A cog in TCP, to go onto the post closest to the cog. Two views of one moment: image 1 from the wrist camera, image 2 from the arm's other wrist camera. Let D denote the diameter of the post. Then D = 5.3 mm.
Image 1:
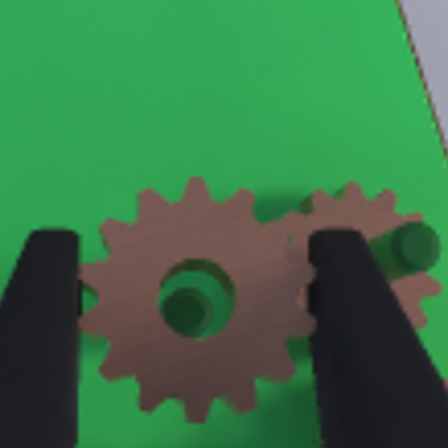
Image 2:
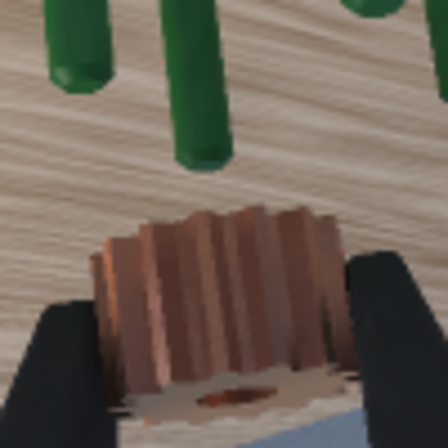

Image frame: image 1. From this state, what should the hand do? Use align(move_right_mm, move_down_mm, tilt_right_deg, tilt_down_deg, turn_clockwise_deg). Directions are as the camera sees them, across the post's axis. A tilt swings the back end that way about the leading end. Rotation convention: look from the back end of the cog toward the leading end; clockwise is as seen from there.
align(0.0, 0.3, 1, 2, 0)
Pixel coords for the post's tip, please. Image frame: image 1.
(188, 312)
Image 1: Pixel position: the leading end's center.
(192, 307)
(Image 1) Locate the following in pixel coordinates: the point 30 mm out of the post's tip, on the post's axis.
(207, 302)
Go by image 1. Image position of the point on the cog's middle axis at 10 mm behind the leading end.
(195, 300)
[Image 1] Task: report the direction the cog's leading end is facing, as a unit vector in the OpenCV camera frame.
[0.00, 0.25, 0.97]
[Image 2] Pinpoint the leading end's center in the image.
(215, 243)
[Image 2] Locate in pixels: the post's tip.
(206, 167)
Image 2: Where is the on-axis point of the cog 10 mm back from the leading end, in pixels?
(231, 356)
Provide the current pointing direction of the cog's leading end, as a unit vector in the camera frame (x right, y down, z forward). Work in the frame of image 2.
[-0.13, -0.92, 0.38]
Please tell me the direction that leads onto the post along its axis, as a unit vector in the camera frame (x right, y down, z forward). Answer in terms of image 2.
[-0.10, -0.91, 0.41]
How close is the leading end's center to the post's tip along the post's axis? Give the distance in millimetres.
7.0 mm
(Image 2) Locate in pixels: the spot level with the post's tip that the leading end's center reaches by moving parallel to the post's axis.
(206, 168)
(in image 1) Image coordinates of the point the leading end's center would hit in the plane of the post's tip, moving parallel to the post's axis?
(188, 310)
